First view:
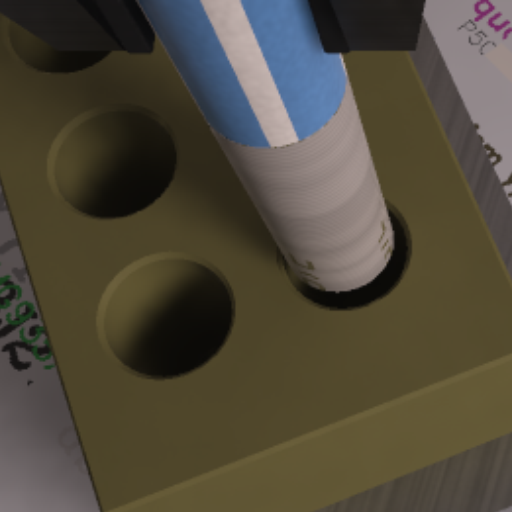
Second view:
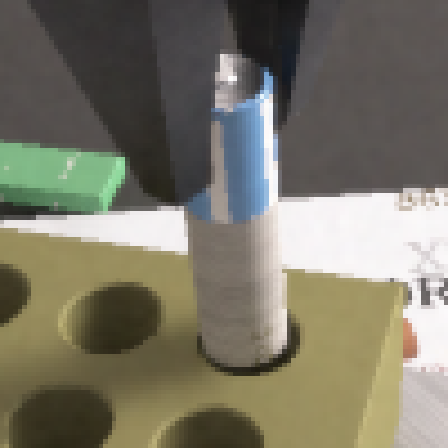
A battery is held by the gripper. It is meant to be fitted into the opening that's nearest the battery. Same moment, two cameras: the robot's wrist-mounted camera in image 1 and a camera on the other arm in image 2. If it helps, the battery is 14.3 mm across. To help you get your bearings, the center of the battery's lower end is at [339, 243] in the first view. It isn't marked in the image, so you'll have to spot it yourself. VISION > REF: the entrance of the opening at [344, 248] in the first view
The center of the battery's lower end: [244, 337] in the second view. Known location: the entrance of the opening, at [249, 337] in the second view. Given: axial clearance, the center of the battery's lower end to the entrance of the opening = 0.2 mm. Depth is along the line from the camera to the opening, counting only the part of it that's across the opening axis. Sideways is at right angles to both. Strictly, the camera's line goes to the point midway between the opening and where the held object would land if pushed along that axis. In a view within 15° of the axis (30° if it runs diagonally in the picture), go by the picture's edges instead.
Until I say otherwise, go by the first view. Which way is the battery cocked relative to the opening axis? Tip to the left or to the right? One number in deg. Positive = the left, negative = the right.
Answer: 0

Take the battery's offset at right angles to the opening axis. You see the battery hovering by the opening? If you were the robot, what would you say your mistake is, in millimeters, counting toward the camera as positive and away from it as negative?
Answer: -1 mm
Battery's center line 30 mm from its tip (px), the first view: [272, 86]
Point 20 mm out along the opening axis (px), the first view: [305, 156]
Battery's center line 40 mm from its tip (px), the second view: [224, 140]
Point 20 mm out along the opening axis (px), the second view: [241, 246]
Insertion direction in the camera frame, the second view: [0.03, 0.69, 0.72]
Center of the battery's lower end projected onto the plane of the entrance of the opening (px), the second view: [244, 338]
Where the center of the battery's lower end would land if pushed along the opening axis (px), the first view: [339, 243]
